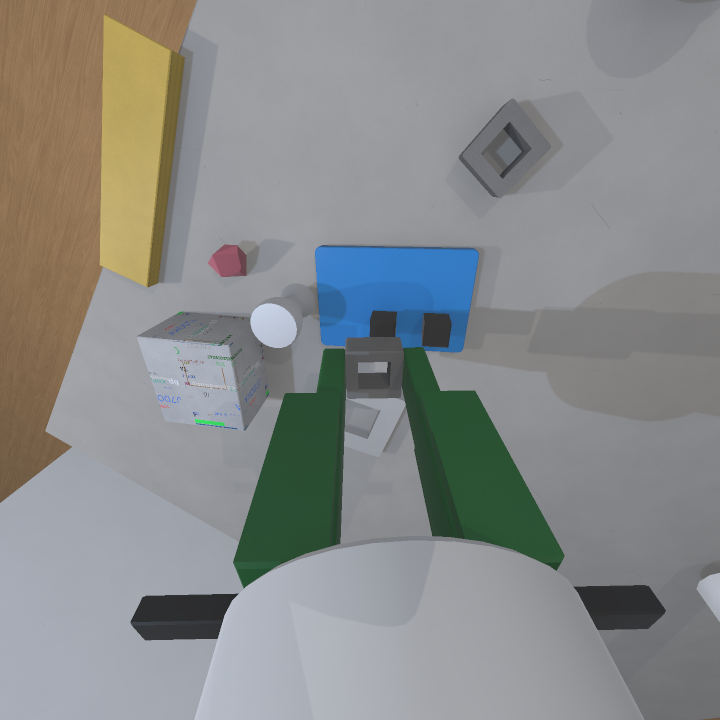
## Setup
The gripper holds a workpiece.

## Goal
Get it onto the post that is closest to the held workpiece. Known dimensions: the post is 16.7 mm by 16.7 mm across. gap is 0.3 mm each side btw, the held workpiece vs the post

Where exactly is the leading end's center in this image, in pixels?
(372, 360)

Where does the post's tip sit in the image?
(382, 333)

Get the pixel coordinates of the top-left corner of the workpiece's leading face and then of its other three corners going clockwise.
(345, 337), (400, 336), (397, 381), (347, 382)

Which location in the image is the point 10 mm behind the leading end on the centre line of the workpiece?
(373, 369)

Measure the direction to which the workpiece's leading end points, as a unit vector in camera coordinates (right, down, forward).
[-0.02, -0.52, 0.86]

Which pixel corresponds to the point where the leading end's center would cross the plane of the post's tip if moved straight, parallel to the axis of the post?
(376, 340)

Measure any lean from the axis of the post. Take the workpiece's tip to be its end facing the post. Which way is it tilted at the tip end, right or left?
left

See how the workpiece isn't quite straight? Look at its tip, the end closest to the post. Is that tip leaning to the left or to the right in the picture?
Left

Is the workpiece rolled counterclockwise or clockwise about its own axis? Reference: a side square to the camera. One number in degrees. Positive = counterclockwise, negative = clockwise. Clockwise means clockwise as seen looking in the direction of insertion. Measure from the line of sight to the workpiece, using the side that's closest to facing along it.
-5

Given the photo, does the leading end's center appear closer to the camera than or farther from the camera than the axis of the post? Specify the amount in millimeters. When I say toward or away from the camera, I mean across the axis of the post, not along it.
5.8 mm farther

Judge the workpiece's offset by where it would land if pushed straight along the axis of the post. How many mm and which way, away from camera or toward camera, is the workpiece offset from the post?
5.8 mm away from the camera.
